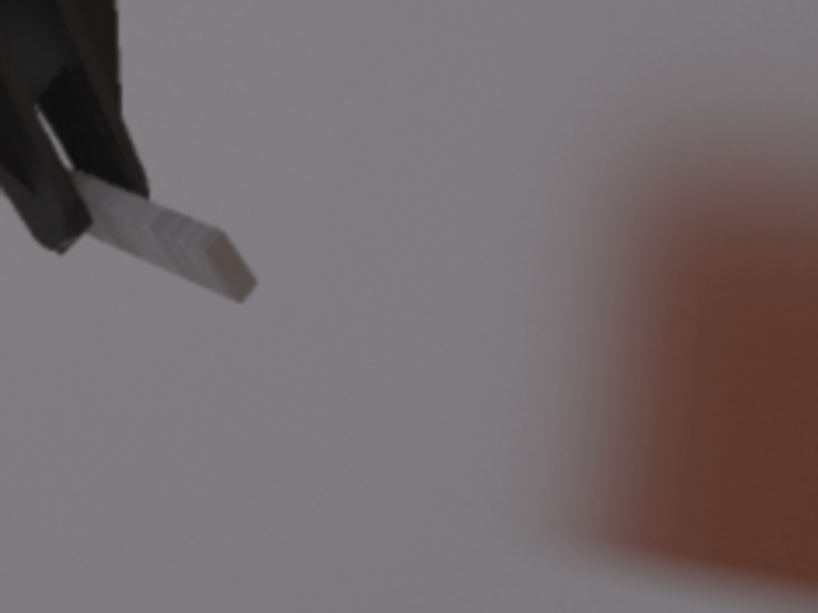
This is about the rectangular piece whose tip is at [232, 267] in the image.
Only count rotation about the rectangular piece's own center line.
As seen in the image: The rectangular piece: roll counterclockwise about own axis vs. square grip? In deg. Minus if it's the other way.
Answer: 28.0
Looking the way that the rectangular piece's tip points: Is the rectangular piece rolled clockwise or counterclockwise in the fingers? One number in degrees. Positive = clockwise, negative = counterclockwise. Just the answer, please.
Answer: 28.0
